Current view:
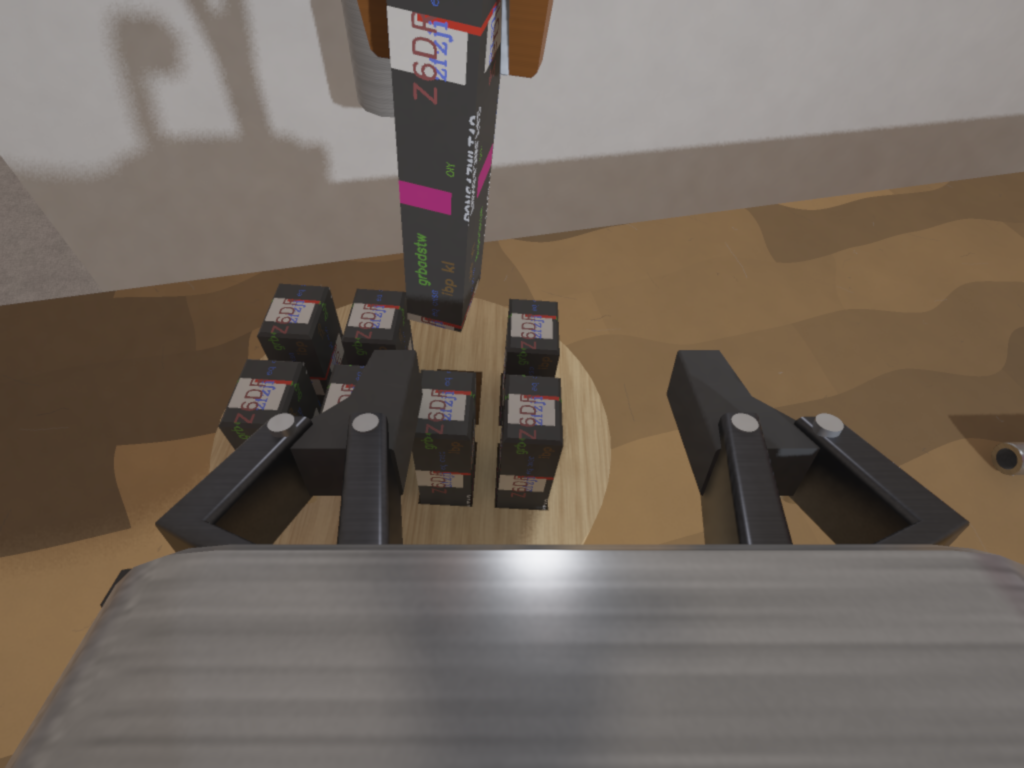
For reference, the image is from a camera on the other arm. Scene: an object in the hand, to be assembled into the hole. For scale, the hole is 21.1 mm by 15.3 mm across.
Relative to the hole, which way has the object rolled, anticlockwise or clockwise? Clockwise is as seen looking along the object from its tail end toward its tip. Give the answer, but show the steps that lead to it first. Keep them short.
Across its tip, its midline runs from x=422, y=294 to x=467, y=305
Matched to the hole, that would run from x=422, y=297 to x=468, y=302
So it's rolled about 10° clockwise
Answer: Clockwise

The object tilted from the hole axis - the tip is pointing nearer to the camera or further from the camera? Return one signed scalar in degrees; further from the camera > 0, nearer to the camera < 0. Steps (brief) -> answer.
If it were straight, the object would be seen about 46° from end-on
It's seen about 42° from end-on
Its tail end leans 46 - 42 = 4° nearer to the camera, so its tip points further from the camera
Answer: 4

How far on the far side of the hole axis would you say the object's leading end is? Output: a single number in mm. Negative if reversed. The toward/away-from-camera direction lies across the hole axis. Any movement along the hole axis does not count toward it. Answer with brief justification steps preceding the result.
Tip at x=445, y=300, hole at x=457, y=395
Gap along the axis ≈ 41.1 mm
Pushed straight in, it lands at x=449, y=392
Its miss has a component of 3.8 px further from the camera
Scale that way ≈ 2.51 px/mm
Offset = 3.8 / 2.51 = 1.5 mm
Answer: 1.5

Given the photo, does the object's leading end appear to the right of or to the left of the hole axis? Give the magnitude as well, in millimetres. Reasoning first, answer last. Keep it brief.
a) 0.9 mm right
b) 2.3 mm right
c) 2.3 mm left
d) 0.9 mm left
Tip at x=445, y=300, hole at x=457, y=395
Gap along the axis ≈ 41.1 mm
Pushed straight in, it lands at x=449, y=392
Its miss has a component of 7.1 px to the left
Scale that way ≈ 3.1 px/mm
Offset = 7.1 / 3.1 = 2.3 mm
Answer: c

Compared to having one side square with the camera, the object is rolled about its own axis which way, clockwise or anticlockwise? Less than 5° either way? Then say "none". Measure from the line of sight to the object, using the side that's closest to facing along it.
Clockwise

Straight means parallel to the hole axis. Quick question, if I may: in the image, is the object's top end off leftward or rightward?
It is off 3° rightward.

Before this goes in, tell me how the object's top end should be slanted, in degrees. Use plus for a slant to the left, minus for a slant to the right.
+3°
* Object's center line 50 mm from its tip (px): x=449, y=114
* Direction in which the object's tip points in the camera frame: [-0.12, 0.55, 0.83]
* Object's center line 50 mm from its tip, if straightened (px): x=435, y=105
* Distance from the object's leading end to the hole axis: 2.8 mm
